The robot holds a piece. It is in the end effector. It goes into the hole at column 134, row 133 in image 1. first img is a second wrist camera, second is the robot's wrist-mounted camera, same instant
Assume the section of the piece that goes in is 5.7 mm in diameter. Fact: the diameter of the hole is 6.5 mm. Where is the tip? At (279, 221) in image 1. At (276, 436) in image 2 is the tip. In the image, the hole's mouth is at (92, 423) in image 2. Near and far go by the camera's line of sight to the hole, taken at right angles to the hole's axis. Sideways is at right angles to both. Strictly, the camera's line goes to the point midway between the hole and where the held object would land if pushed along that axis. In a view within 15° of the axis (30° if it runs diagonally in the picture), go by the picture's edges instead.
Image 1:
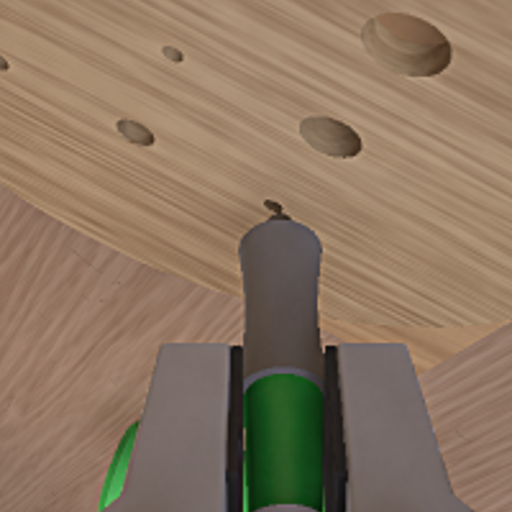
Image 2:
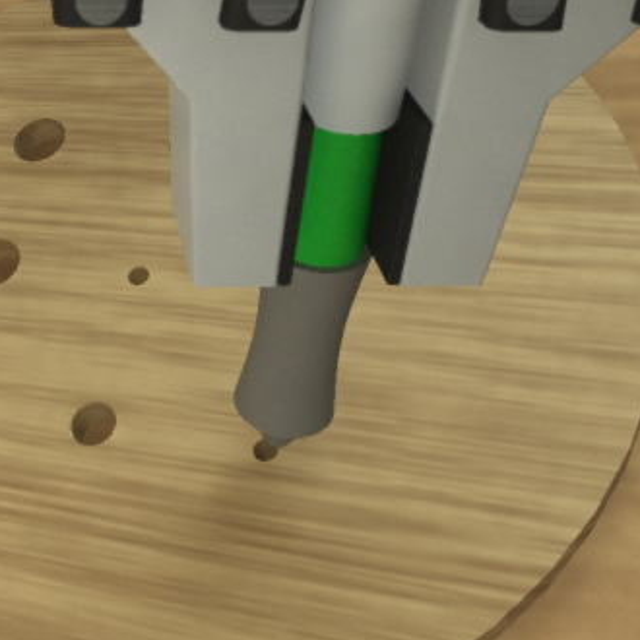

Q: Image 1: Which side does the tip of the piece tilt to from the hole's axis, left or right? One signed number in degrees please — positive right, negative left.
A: -13.9

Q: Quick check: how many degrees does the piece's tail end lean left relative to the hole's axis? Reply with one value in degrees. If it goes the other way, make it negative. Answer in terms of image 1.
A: -13.9

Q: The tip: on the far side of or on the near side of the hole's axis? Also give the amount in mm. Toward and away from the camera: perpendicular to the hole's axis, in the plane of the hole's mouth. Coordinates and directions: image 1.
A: 1 mm to the far side

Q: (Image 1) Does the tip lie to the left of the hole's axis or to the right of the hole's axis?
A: Right

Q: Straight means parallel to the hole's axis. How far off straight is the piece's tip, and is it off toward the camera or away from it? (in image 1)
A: 22.3°, away from the camera

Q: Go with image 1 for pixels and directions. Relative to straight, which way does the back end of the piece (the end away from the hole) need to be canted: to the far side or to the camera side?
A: Far side

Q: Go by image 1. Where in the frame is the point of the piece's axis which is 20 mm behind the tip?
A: (281, 326)

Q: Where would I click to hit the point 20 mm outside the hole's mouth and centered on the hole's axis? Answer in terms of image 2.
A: (46, 354)

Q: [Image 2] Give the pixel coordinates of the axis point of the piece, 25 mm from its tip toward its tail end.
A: (308, 284)

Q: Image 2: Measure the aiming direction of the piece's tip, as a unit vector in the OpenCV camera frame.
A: [-0.01, 0.77, 0.64]

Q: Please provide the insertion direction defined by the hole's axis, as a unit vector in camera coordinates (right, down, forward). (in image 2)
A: [0.33, 0.52, 0.79]

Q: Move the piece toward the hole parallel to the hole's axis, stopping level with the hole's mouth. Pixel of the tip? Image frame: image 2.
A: (279, 444)

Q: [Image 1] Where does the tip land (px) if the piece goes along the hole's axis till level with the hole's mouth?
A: (284, 208)
